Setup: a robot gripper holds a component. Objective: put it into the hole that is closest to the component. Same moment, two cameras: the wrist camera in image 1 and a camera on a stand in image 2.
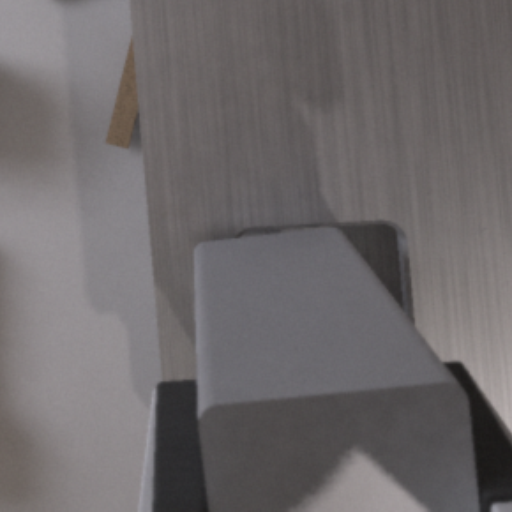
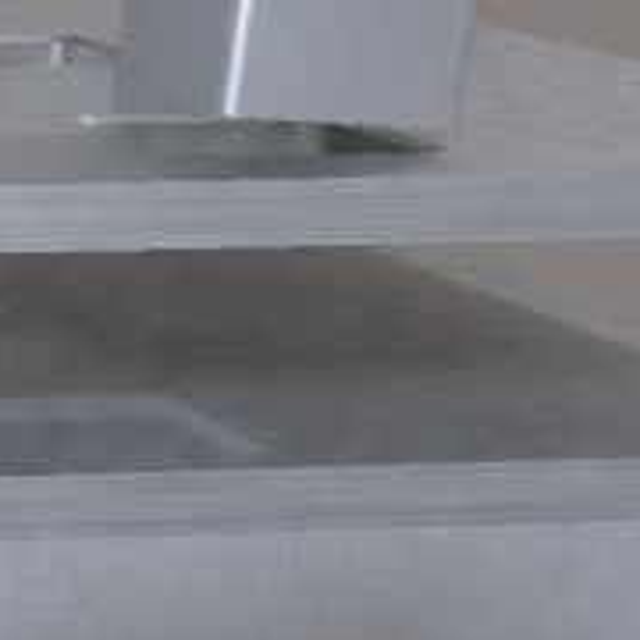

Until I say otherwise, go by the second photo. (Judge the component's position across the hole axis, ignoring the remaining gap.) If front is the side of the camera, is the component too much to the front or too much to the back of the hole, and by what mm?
Too much to the front, 9.4 mm.
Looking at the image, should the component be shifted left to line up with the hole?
Yes
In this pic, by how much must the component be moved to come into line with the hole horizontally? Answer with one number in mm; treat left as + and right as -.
+2.8 mm
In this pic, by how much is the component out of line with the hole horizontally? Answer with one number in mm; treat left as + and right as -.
-2.8 mm
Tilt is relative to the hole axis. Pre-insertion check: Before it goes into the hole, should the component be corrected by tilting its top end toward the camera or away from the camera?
Its top end should be tilted 7.6° toward the camera.
